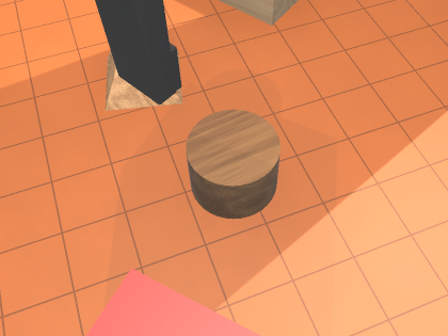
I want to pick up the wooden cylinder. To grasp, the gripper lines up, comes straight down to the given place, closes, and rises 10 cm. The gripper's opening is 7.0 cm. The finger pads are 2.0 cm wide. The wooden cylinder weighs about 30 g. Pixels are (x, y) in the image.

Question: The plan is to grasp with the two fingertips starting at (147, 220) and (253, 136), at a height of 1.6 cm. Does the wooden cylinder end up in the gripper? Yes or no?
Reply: No
